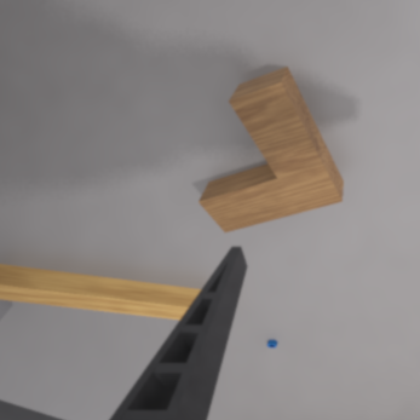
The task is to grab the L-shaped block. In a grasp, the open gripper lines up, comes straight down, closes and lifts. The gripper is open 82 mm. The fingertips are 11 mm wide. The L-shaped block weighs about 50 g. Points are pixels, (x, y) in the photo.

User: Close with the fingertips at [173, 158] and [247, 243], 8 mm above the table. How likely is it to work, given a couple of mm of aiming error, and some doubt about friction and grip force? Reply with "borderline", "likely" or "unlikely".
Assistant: likely
